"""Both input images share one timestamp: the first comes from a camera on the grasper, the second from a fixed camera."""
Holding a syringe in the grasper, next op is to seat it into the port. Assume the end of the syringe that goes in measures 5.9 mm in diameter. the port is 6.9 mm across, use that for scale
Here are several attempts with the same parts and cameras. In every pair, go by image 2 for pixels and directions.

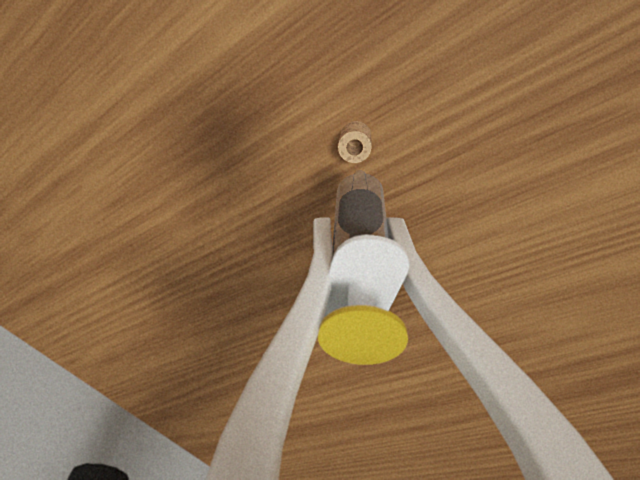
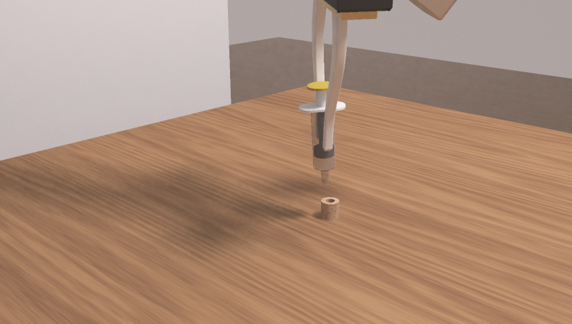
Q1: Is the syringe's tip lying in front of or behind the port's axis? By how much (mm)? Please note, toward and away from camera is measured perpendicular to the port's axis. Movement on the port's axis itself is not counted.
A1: In front, 3.9 mm

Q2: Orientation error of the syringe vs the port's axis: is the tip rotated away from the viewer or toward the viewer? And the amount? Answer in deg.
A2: Away, 3°

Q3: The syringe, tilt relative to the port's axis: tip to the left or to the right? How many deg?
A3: Right, 3°

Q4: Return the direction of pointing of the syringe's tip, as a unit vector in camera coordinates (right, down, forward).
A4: [0.06, 0.93, 0.37]

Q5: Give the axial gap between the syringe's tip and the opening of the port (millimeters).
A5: 15.8 mm

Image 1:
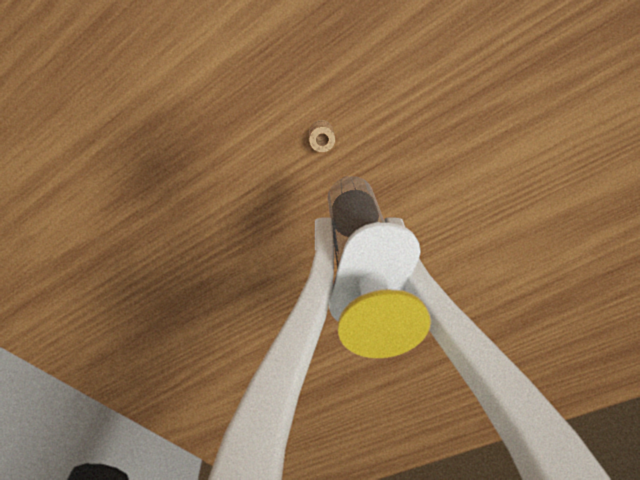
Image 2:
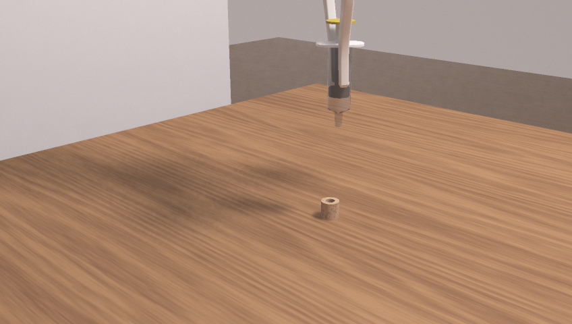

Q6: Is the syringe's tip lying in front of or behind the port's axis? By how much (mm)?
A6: In front, 4.9 mm

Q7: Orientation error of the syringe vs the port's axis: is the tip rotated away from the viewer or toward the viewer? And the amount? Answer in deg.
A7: 0°

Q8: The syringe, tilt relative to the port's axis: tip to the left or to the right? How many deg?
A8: 0°

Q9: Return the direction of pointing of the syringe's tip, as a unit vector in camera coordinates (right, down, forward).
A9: [0.01, 0.94, 0.33]

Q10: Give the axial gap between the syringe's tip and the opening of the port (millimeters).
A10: 59.0 mm

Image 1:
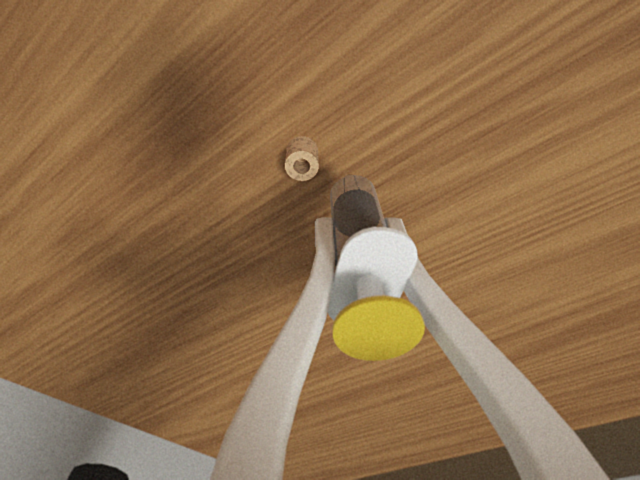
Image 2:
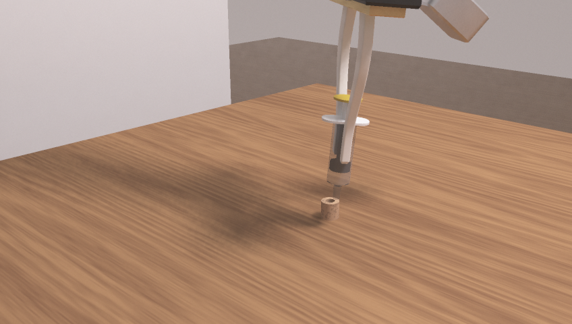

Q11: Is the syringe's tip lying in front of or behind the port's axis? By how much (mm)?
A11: In front, 18.1 mm

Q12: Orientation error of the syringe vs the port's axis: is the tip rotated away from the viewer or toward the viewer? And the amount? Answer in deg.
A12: Toward, 2°

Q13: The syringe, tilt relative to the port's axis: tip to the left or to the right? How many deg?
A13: Left, 5°

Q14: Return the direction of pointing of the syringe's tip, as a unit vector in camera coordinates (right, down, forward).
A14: [-0.09, 0.95, 0.31]

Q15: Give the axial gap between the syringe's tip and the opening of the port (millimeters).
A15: 9.4 mm

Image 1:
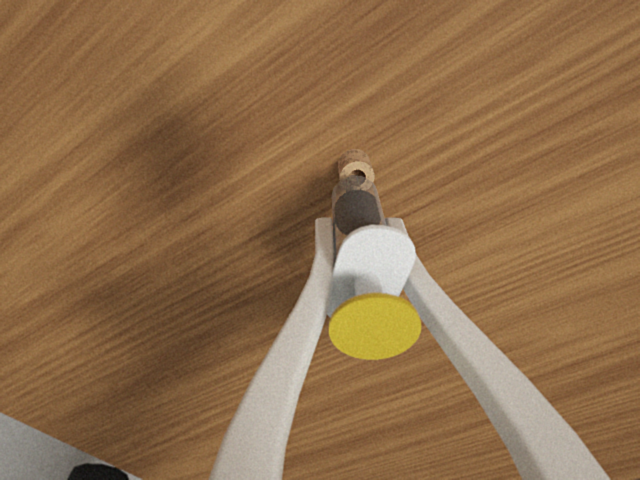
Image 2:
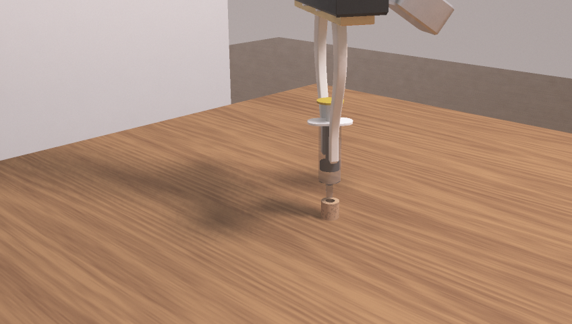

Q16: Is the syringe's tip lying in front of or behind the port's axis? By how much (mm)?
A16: Behind, 2.0 mm

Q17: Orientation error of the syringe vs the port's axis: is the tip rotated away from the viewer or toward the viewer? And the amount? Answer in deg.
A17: Toward, 1°

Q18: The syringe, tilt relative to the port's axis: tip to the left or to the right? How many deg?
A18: 0°

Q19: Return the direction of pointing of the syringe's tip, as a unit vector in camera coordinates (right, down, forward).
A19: [0.01, 0.95, 0.31]

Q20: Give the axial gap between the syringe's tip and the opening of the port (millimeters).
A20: 2.2 mm
